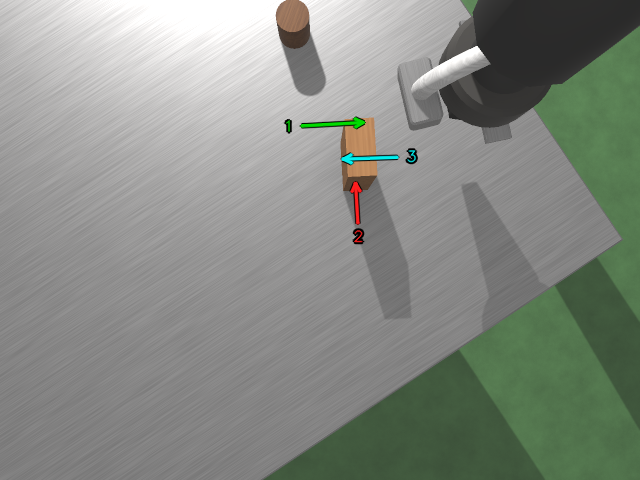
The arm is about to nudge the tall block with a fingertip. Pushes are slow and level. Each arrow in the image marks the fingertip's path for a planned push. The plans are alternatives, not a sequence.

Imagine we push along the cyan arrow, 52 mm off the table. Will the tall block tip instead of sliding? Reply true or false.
true

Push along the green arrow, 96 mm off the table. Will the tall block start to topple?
Yes.
